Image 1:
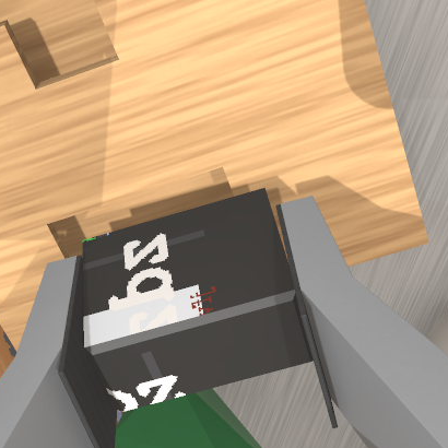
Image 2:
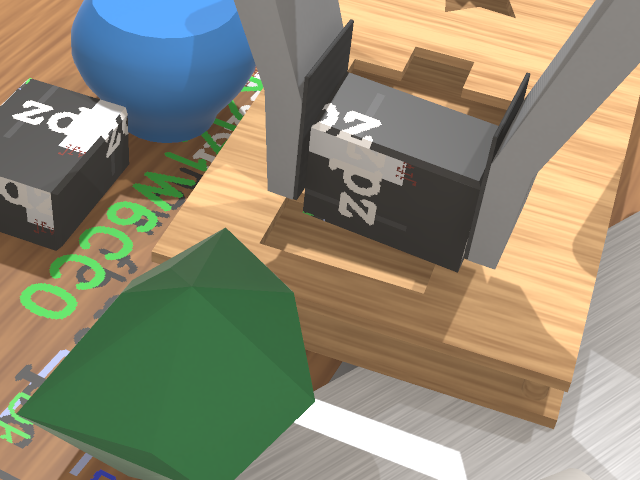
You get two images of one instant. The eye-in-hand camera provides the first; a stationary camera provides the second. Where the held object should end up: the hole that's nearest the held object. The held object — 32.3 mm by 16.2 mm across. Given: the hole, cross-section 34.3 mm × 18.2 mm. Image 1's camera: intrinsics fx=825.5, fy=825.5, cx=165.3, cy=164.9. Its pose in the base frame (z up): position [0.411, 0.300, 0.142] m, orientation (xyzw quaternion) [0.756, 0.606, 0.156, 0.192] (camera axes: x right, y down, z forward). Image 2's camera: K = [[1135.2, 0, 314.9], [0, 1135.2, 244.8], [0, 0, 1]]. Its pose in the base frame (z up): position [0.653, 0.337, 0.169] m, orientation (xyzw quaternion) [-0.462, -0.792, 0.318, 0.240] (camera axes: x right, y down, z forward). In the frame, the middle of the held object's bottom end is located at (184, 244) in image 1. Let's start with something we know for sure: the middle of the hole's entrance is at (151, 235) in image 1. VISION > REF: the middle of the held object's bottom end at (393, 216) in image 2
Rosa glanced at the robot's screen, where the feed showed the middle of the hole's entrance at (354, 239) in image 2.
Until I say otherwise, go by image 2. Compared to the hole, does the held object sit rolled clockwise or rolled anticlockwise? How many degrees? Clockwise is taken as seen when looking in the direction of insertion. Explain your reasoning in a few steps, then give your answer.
Across its leading end, its midline runs from (323, 189) to (465, 244)
Matched to the hole, that would run from (321, 193) to (467, 240)
So it's rolled about 4° clockwise
=> 4° clockwise
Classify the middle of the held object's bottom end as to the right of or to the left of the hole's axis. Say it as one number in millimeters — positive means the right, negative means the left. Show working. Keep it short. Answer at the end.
Leading end at (393, 216), hole at (354, 239)
Gap along the axis ≈ 8.0 mm
Pushed straight in, it lands at (388, 245)
Its miss has a component of 34.6 px to the right
Scale that way ≈ 4.95 px/mm
Offset = 34.6 / 4.95 = 7.0 mm
=> 7.0
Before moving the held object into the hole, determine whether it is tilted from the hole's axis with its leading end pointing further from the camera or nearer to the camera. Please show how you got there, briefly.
Leading end at (393, 216)
20 mm back along its center line: (407, 147)
If it were straight, that would be at (408, 136)
The difference has a component of 10.3 px nearer to the camera
At about 3.31 px/mm, that's 10.3 / 3.31 = 3.1 mm
Its rear end leans asin(3.1 / 20) = 9° that way, so its leading end points further from the camera
=> Further
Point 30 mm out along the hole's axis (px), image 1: (148, 343)
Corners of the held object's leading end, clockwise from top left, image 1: (89, 238), (259, 189), (276, 249), (115, 294)
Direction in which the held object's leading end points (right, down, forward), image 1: [-0.09, -0.59, 0.81]
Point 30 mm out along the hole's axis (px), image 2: (372, 120)
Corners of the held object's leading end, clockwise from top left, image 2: (337, 165), (477, 218), (453, 270), (308, 214)
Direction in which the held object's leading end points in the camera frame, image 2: [-0.07, 0.61, 0.79]
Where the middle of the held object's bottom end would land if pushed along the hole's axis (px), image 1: (183, 219)
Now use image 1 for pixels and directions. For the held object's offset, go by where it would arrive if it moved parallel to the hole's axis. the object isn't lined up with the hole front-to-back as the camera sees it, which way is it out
forward, toward the camera
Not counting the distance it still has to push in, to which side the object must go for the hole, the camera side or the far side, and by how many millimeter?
To the far side, 3.4 mm.
